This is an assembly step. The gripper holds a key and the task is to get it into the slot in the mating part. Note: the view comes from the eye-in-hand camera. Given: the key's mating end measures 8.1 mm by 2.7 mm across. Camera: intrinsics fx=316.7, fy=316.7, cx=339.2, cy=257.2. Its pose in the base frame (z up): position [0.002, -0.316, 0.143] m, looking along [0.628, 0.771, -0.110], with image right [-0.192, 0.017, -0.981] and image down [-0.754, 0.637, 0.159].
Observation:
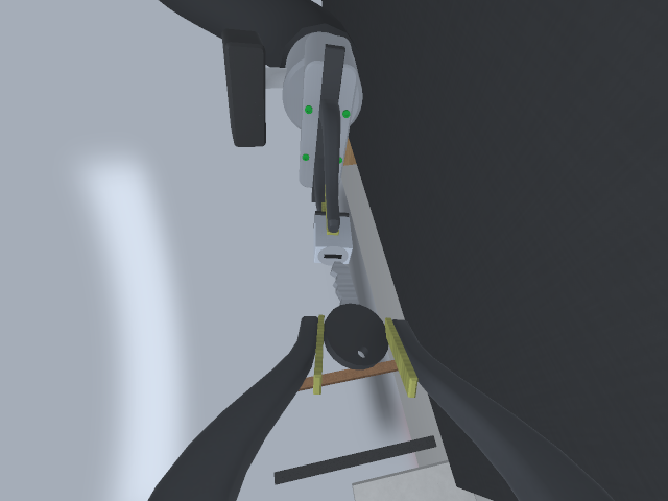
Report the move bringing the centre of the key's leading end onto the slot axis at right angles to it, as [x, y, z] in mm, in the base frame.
[0.1, 11.6, 1.1]
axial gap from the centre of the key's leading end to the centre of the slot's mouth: 13.5 mm
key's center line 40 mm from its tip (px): [362, 357]

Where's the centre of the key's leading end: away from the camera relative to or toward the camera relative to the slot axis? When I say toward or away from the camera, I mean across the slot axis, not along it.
toward
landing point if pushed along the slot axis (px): [334, 239]
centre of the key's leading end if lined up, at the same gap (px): [334, 280]

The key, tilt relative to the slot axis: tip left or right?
left
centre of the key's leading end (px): [336, 263]
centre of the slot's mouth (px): [333, 256]

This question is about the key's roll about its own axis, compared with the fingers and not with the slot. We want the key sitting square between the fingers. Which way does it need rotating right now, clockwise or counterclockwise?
It needs rotating counterclockwise, by 16°.

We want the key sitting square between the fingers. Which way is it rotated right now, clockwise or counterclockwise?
Right now it's rotated clockwise, by 16°.

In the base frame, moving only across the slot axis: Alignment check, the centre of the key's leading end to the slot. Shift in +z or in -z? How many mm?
+z, 1.1 mm

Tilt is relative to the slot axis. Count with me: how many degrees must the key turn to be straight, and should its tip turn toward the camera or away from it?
3 degrees, away from the camera.

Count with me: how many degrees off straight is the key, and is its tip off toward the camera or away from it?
3 degrees, toward the camera.

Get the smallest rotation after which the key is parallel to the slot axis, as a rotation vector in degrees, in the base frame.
[0, 9, 3]
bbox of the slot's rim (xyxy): [323, 253, 342, 258]

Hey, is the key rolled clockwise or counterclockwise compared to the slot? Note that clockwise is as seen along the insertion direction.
clockwise
